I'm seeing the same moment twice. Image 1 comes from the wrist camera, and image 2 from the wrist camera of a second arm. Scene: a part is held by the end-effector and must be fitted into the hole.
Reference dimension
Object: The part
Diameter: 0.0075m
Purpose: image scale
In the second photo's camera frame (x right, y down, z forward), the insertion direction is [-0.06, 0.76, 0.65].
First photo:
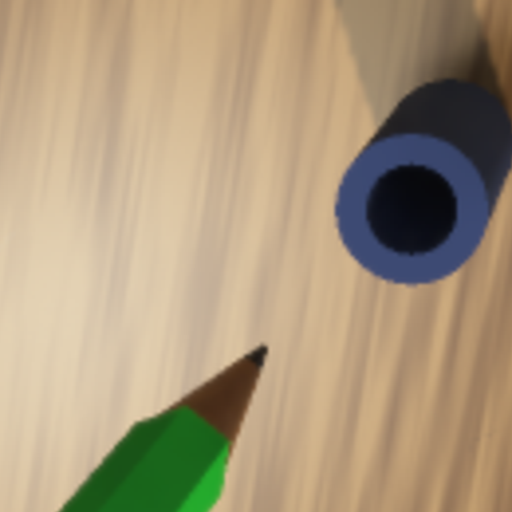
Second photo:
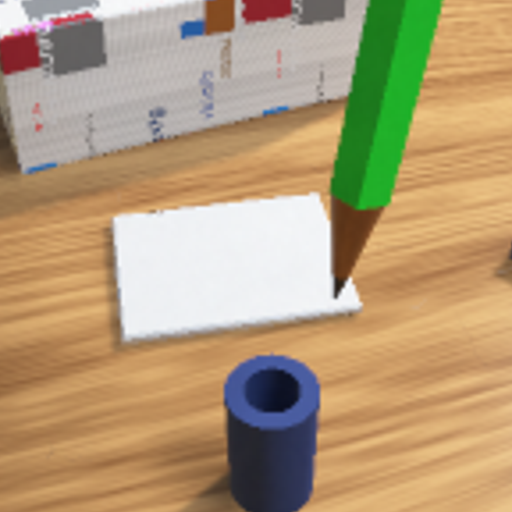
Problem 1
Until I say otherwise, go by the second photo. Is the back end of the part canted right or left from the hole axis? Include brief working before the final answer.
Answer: Leading end at (335, 297)
30 mm back along its center line: (385, 84)
If it were straight, that would be at (354, 76)
The difference has a component of 31.1 px right
At about 10.26 px/mm, that's 31.1 / 10.26 = 3.0 mm
Its back end leans asin(3.0 / 30) = 6° that way, so its leading end points left
Answer: Right

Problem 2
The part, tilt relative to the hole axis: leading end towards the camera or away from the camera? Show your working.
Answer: If it were straight, the part would be seen about 46° from end-on
It's seen about 45° from end-on
Its back end leans 46 - 45 = 1° towards the camera, so its leading end points away from the camera
Answer: Away

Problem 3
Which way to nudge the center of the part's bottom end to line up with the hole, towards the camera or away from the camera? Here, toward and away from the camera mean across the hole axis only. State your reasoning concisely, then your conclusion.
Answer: The second photo: leading end at (335, 297), hole at (272, 390)
The first photo: leading end at (263, 349), hole at (411, 209)
Let g be the gap along the axis, d the offset away from the second photo's camera, and s the offset to the right in the second photo
s ≈ 7.6 mm
In the second photo it looks 11.2 mm out along the axis: 0.63 g + 0.77 d - 0.04 s = 11.2
In the first photo it looks -4.4 mm across the axis (right is positive): 1.0 d - 0.03 s = -4.4
Solving: g = 23.4 mm, d = -4.2 mm
Answer: Away

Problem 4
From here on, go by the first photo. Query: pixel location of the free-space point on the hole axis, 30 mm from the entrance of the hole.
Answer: (343, 325)

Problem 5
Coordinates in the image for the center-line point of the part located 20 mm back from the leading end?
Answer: (160, 481)

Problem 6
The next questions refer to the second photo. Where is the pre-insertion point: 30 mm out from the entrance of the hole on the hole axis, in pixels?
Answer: (274, 228)

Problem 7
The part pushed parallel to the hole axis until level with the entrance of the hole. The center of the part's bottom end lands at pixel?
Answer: (324, 415)

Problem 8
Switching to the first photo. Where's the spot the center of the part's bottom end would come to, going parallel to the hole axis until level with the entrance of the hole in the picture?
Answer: (328, 255)

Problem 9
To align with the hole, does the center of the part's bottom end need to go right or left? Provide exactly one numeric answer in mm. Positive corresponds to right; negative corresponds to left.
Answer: 7.6

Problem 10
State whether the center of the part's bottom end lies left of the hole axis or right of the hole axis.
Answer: Left
